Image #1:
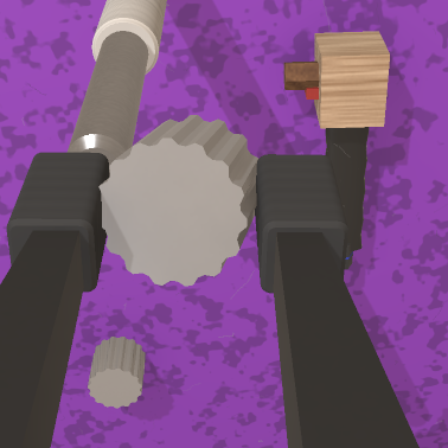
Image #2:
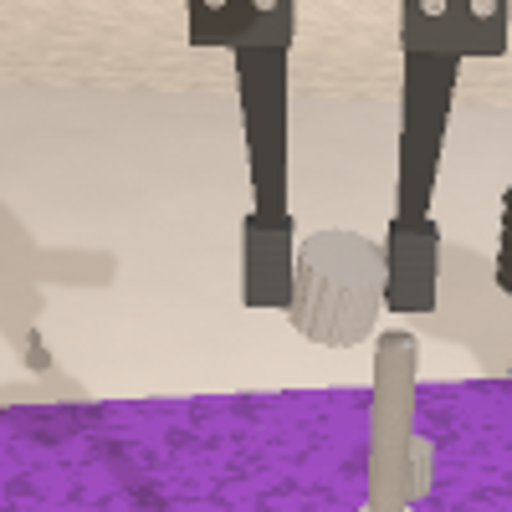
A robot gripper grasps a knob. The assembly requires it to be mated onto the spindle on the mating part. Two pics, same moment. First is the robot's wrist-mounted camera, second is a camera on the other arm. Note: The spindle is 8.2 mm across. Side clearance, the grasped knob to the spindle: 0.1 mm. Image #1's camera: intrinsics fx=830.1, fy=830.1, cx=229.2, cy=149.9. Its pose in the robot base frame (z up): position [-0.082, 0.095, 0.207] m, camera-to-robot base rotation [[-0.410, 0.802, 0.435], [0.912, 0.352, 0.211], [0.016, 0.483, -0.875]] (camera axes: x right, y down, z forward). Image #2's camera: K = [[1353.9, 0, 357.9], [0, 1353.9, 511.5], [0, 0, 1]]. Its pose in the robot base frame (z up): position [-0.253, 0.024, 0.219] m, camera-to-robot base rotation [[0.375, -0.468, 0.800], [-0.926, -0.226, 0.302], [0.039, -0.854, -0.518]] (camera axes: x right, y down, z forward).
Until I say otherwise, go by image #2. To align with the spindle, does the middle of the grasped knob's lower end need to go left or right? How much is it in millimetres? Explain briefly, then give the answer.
Leading end at (329, 318), spindle at (397, 334)
Gap along the axis ≈ 3.0 mm
Pushed straight on, it lands at (329, 332)
Its miss has a component of 68.0 px left
Scale that way ≈ 5.22 px/mm
Offset = 68.0 / 5.22 = 13.0 mm
Final answer: 13.0 mm right

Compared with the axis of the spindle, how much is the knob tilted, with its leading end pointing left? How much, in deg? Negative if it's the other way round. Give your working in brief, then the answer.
Leading end at (329, 318)
10 mm back along its center line: (340, 277)
If it were straight, that would be at (331, 268)
The difference has a component of 10.2 px right
At about 5.38 px/mm, that's 10.2 / 5.38 = 1.9 mm
Its back end leans asin(1.9 / 10) = 11° that way, so its leading end points left
Final answer: 11

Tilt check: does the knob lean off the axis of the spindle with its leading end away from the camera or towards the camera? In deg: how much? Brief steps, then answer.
If it were straight, the knob would be seen about 67° from end-on
It's seen about 51° from end-on
Its back end leans 67 - 51 = 16° towards the camera, so its leading end points away from the camera
Final answer: 16 deg away
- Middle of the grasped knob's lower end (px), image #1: (196, 180)
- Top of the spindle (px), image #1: (96, 166)
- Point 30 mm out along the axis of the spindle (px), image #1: (57, 320)
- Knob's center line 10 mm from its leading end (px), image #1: (179, 202)
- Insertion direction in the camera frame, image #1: [-0.02, -0.48, 0.88]
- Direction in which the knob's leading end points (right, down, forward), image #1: [0.16, -0.21, 0.96]
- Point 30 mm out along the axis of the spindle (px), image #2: (406, 181)
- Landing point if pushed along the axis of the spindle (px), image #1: (197, 169)
